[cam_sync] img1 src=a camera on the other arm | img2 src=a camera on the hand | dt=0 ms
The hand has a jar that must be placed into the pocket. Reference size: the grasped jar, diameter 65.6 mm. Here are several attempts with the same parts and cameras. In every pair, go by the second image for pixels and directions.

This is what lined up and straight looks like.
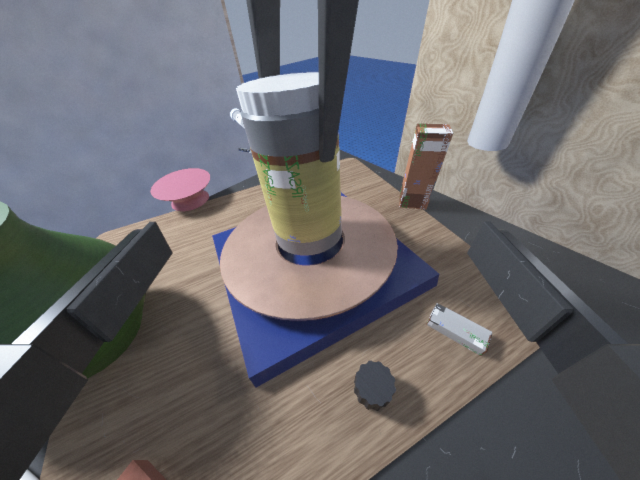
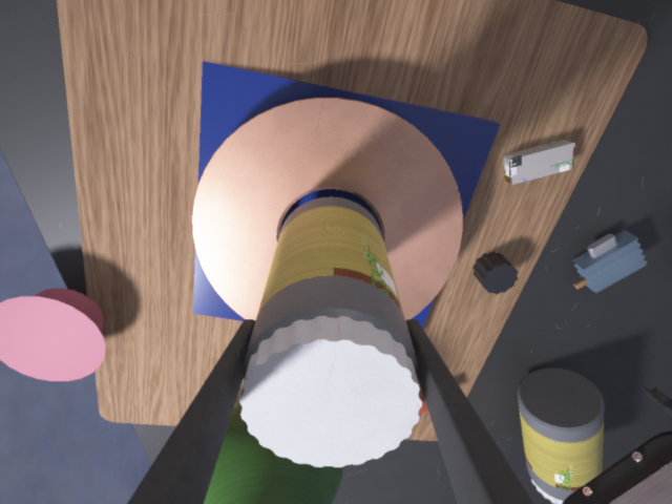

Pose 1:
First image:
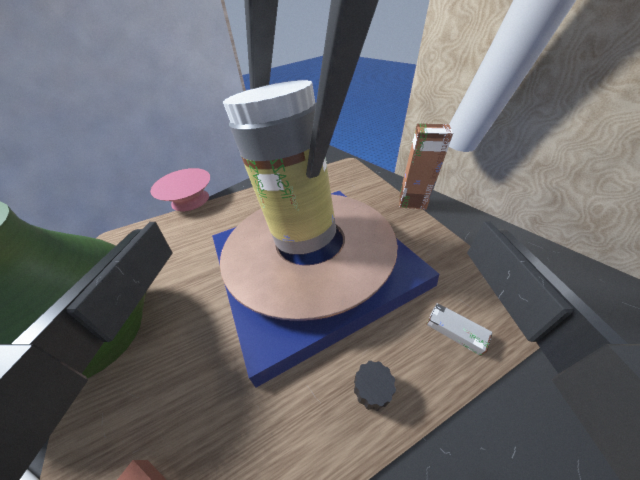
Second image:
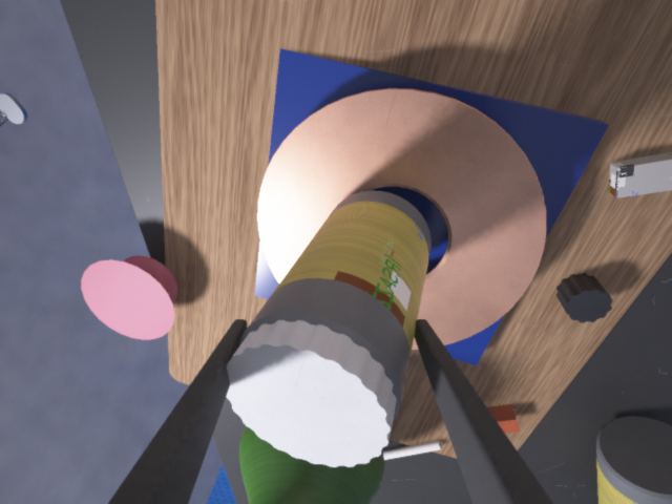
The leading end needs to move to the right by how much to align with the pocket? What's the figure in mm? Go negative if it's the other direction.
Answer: 9
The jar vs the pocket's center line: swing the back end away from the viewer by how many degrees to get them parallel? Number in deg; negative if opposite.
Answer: -3
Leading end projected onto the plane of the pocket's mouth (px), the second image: (378, 236)

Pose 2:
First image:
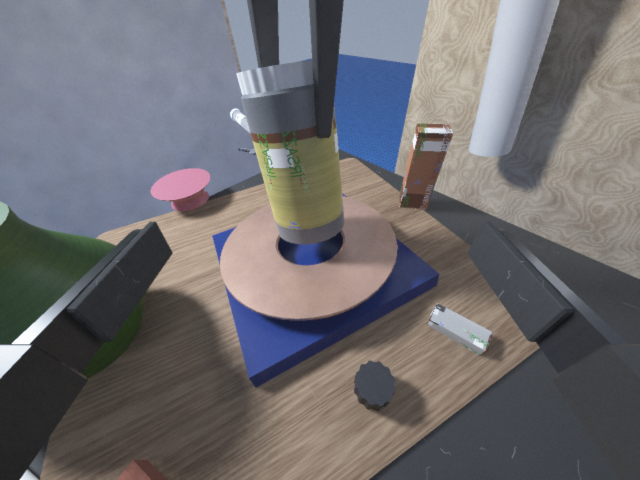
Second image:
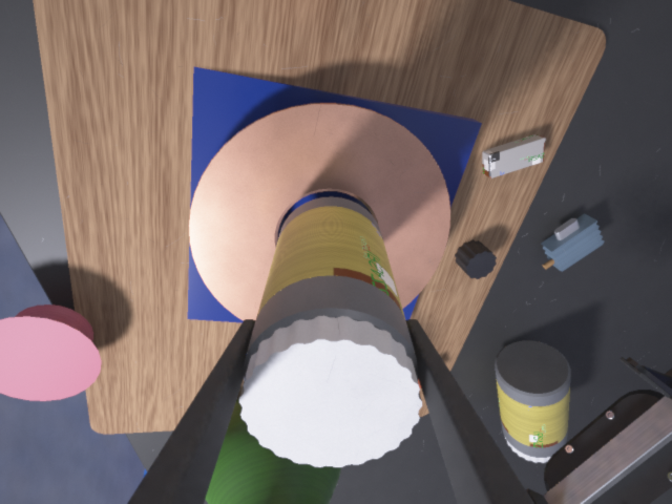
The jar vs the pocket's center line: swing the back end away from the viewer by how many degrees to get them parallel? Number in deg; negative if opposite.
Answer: 4
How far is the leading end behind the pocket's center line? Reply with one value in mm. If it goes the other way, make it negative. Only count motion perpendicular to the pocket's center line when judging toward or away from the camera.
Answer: -4
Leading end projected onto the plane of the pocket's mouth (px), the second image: (327, 233)

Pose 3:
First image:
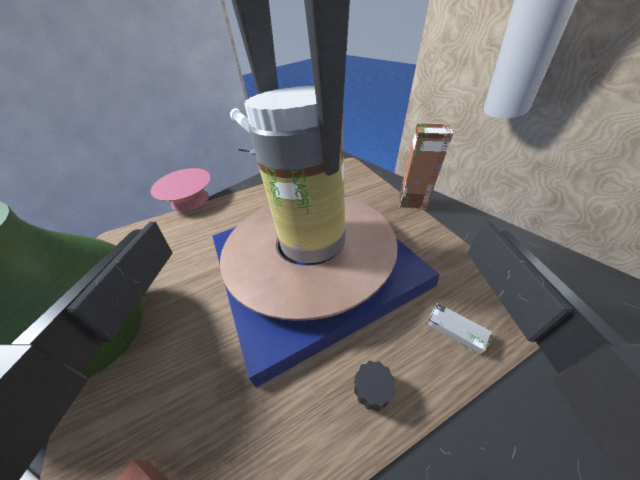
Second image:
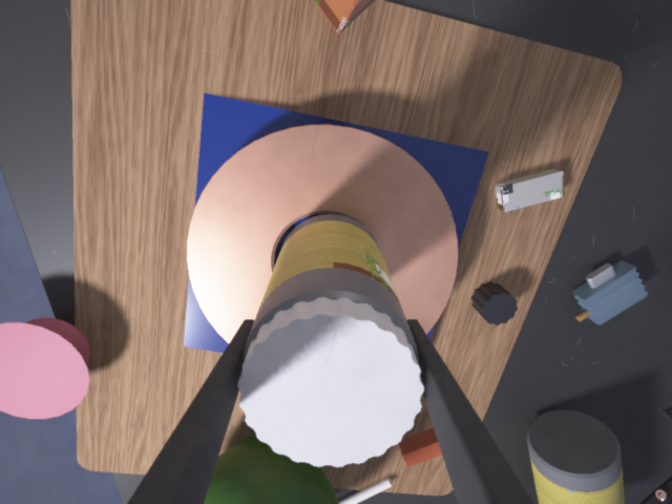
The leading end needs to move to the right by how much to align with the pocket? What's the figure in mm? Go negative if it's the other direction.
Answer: -3
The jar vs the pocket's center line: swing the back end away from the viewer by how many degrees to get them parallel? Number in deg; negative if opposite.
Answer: 0
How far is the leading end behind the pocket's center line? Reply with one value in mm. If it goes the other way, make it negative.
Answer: -1
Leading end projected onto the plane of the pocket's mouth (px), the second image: (330, 262)

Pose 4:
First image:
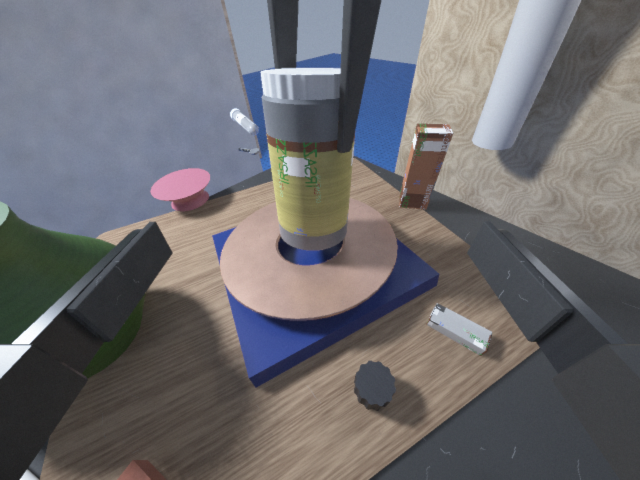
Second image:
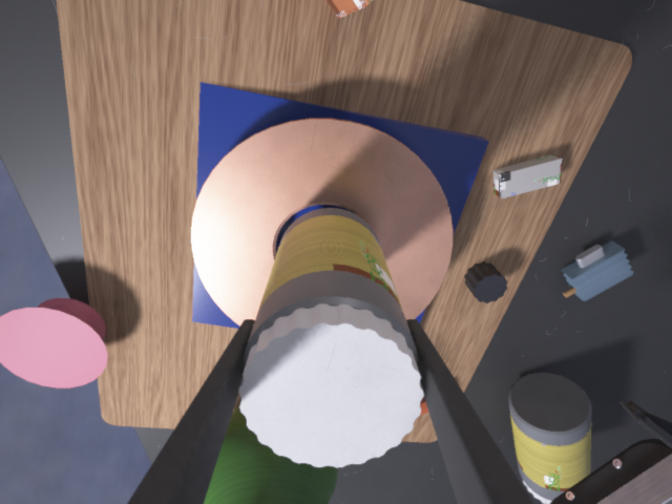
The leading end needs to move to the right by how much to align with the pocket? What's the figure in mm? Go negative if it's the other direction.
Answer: -3
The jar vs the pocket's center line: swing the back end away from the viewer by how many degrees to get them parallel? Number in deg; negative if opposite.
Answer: 6
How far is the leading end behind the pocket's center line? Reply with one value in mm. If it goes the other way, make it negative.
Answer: -4
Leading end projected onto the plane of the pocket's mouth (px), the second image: (329, 247)
